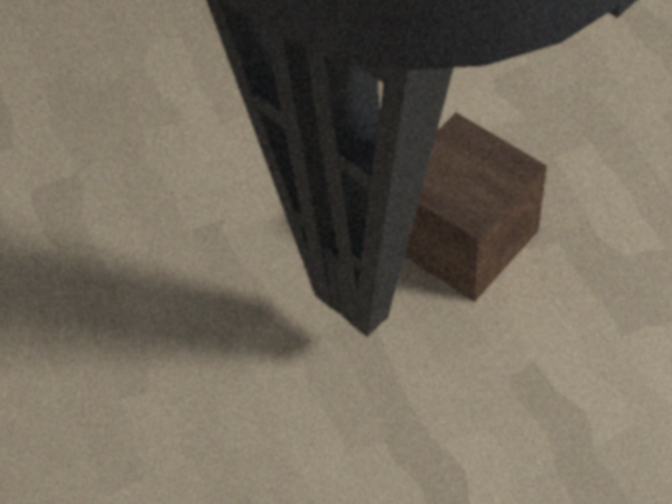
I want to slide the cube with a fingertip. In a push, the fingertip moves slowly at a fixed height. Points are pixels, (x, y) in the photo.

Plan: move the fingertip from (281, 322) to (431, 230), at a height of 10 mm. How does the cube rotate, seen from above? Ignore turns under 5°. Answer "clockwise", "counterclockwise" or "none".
none
